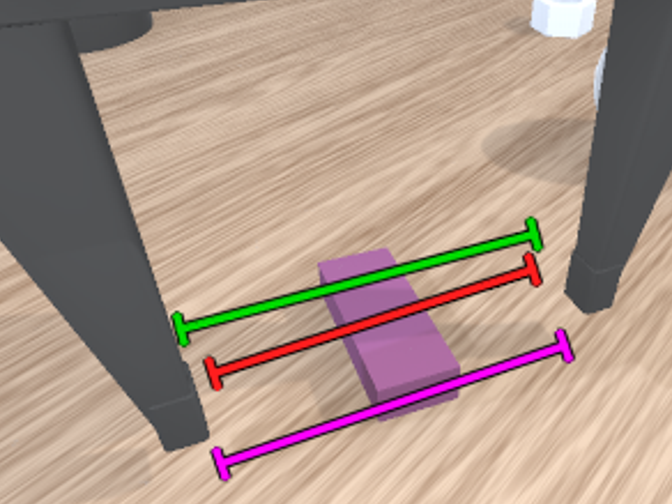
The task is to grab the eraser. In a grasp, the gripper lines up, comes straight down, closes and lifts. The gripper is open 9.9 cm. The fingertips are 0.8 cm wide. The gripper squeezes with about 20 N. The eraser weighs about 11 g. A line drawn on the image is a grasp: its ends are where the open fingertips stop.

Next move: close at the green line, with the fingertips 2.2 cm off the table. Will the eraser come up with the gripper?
No
